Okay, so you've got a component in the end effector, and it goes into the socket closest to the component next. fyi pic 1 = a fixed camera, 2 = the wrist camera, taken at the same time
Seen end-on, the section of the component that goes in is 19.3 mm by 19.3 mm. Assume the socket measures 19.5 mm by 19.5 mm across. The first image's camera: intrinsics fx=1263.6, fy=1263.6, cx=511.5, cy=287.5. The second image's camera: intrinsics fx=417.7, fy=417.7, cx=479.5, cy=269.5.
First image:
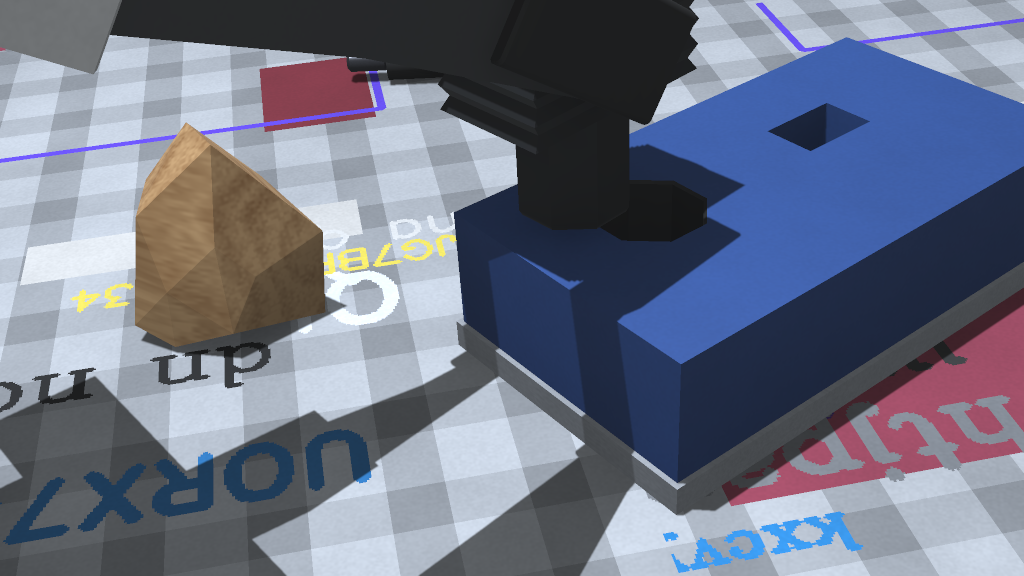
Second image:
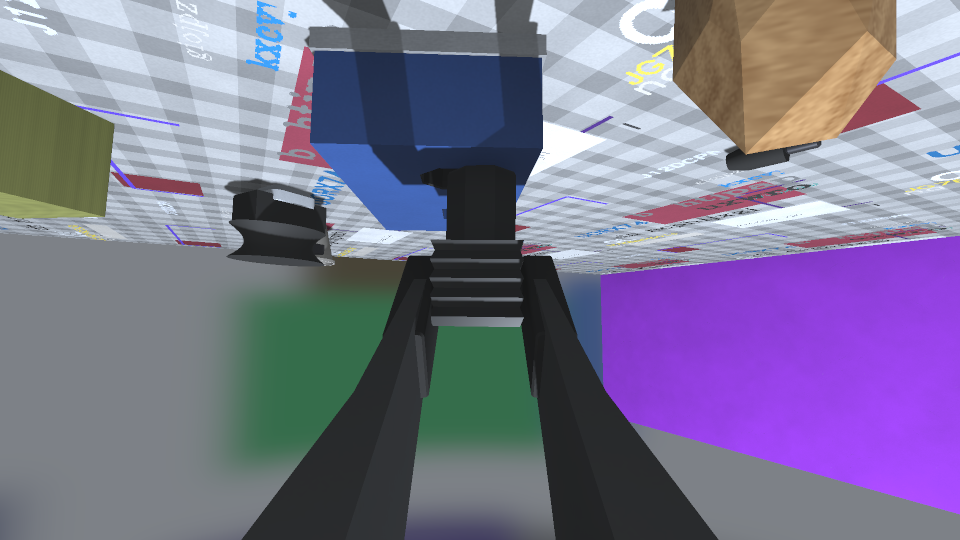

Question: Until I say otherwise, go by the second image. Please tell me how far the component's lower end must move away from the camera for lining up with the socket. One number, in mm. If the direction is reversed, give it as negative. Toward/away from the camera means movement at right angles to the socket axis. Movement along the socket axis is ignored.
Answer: 10
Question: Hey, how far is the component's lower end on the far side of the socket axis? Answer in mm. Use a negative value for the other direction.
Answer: -10
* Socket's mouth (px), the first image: [648, 209]
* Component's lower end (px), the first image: [573, 201]
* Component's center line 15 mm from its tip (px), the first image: [571, 127]
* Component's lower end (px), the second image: [482, 176]
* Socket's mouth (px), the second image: [454, 179]
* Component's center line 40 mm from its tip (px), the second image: [480, 314]
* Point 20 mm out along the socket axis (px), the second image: [453, 242]
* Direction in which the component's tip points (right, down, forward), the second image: [0.01, -0.99, 0.11]
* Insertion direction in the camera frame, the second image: [0.00, -0.99, 0.11]
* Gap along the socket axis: 2 mm
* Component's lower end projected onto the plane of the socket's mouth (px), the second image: [482, 169]
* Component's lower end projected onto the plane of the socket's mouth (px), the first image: [574, 212]
